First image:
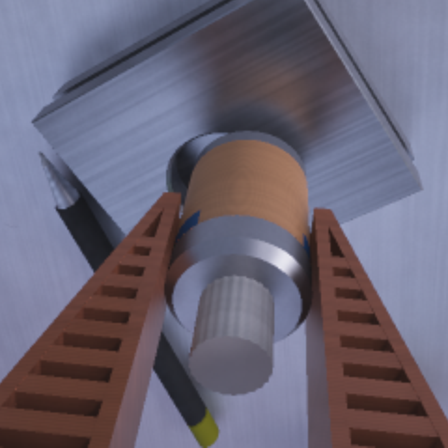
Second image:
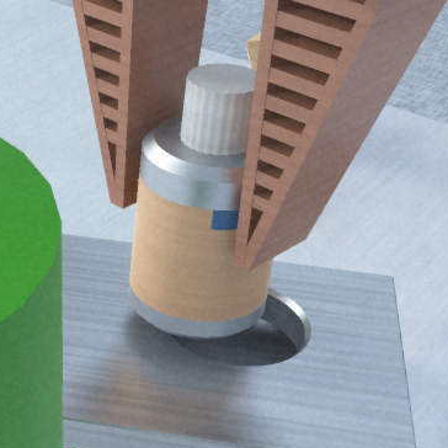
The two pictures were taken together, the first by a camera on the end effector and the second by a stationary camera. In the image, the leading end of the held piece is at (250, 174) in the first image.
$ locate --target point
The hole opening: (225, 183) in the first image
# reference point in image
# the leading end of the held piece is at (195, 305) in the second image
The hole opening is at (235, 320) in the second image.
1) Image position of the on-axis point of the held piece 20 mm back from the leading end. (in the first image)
(244, 233)
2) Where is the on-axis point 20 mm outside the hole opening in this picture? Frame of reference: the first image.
(212, 241)
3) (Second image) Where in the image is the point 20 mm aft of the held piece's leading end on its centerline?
(206, 221)
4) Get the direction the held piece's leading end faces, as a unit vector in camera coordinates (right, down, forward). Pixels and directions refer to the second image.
[0.01, 0.81, 0.59]
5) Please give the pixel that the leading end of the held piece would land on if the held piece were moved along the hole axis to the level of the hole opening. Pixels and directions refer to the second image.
(193, 317)
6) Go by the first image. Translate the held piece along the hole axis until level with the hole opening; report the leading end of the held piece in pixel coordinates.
(251, 167)
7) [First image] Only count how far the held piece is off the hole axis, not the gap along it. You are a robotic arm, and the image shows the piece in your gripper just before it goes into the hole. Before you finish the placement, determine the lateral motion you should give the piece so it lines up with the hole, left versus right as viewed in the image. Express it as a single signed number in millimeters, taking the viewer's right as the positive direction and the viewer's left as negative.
-5.7 mm
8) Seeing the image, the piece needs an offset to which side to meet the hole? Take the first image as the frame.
The left
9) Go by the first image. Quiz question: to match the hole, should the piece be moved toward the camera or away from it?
Away from it
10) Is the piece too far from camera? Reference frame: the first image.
No
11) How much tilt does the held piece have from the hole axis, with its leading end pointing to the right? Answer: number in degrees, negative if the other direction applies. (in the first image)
-2
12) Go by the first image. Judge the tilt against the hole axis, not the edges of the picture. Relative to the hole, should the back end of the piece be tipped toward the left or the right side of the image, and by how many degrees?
Toward the left side, 2 degrees
